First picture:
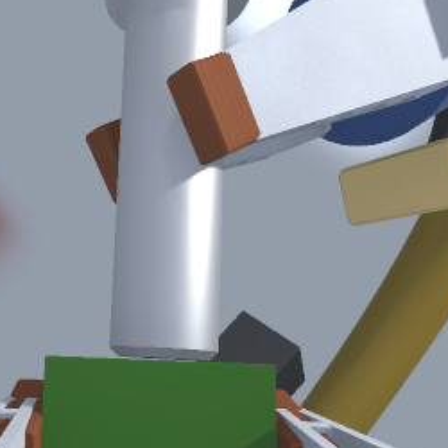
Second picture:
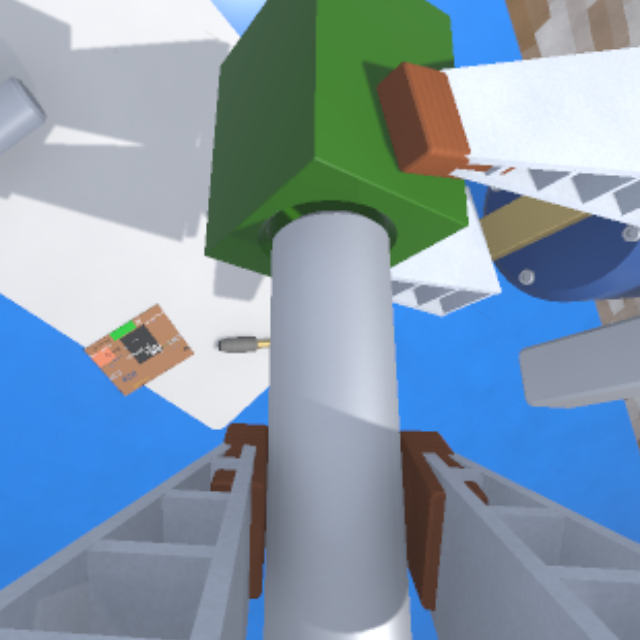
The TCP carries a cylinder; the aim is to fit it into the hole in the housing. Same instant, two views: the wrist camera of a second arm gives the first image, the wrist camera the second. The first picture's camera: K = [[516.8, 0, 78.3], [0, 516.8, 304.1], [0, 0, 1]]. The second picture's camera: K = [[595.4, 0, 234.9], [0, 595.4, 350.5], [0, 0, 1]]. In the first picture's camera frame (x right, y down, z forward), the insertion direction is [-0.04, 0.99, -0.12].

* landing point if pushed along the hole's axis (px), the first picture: (162, 362)
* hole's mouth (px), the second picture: (326, 240)

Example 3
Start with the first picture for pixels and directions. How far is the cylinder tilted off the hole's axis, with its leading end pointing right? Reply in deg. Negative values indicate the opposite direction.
-1

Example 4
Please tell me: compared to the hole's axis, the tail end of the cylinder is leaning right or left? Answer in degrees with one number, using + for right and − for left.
1

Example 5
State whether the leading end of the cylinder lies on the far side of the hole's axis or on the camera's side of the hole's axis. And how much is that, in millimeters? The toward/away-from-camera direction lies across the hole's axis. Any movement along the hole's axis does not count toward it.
far side, 1 mm
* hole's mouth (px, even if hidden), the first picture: (152, 361)
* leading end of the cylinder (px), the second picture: (329, 237)
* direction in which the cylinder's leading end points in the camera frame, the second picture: [0.04, -0.94, 0.35]
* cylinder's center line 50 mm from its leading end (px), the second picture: (333, 468)
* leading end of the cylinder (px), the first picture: (162, 358)
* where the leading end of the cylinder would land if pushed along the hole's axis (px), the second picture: (329, 234)
